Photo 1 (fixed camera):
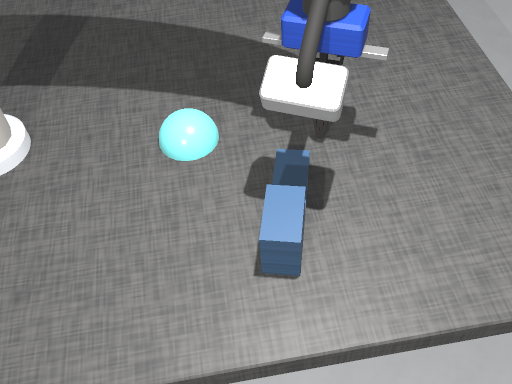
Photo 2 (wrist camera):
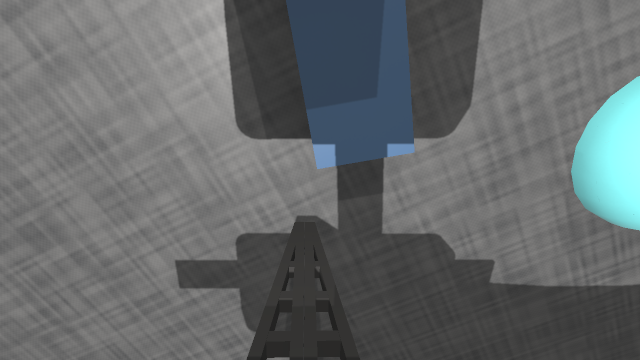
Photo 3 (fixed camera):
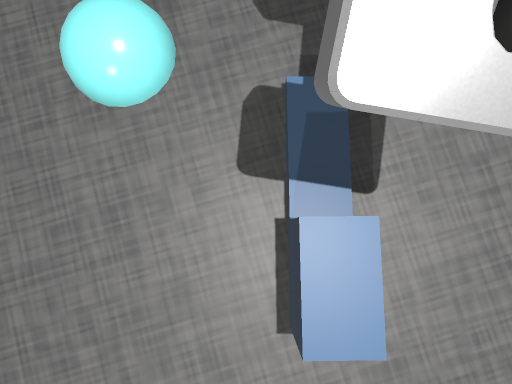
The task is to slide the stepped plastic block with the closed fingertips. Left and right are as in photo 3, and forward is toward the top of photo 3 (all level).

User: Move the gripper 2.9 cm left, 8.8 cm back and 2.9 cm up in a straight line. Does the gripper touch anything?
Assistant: No
